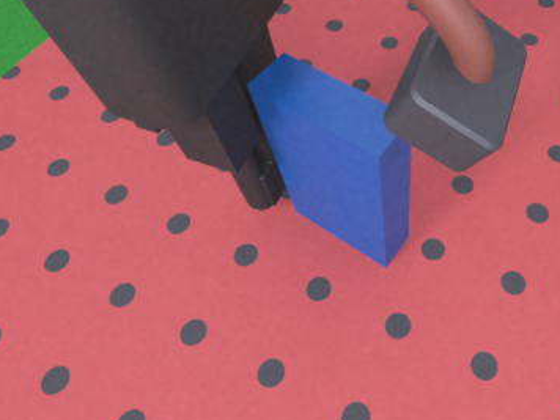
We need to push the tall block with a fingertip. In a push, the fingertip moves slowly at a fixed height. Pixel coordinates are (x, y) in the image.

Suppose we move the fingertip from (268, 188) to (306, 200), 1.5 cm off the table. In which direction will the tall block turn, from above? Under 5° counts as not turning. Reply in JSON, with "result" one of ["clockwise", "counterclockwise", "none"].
{"result": "none"}
